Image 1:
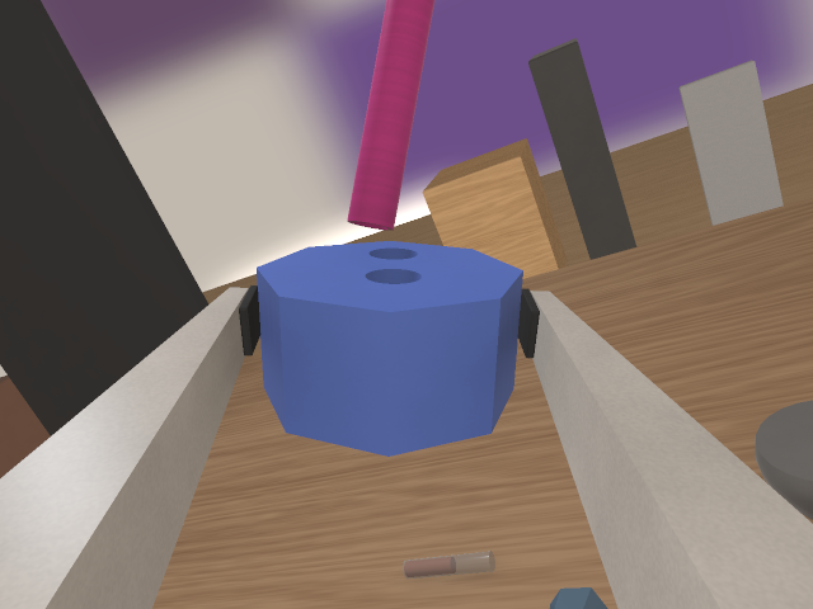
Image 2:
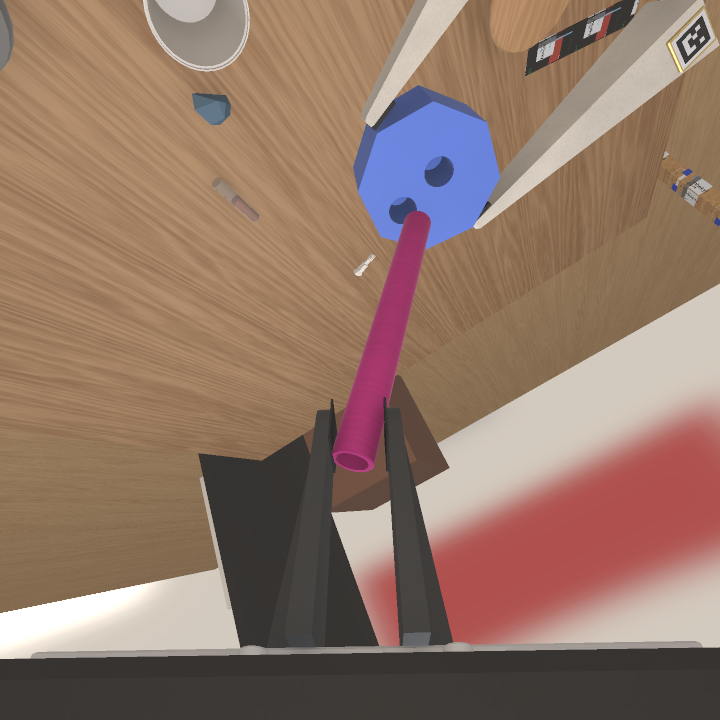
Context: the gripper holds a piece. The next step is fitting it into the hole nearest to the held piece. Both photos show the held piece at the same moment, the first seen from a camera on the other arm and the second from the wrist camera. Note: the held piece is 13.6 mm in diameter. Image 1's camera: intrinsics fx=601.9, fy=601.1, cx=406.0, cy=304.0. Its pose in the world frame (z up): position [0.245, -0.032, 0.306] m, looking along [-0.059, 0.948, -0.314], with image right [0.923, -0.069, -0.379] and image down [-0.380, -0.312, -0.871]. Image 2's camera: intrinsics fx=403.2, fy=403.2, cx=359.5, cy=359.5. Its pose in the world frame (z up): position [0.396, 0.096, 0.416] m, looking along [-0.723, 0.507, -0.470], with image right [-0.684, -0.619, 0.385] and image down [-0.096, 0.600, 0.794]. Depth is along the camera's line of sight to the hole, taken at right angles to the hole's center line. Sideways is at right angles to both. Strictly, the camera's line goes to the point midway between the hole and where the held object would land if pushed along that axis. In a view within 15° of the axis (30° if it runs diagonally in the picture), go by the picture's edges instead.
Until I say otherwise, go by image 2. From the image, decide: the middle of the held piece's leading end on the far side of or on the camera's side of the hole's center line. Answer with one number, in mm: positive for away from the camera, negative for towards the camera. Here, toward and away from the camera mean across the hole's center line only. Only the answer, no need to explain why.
5.3

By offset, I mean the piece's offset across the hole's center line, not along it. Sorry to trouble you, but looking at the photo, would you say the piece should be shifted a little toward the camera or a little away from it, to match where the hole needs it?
toward

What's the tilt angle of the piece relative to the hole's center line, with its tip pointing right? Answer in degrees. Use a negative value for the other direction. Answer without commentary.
19
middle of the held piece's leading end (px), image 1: (370, 225)
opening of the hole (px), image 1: (393, 253)
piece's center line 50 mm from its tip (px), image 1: (401, 53)
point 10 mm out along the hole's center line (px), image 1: (393, 220)
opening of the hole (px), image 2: (402, 210)
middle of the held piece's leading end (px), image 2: (417, 223)
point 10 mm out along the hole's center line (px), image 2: (406, 219)
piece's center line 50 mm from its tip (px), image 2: (400, 285)
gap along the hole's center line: 8.6 mm
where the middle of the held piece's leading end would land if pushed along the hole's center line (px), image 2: (414, 215)
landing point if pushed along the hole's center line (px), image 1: (370, 254)
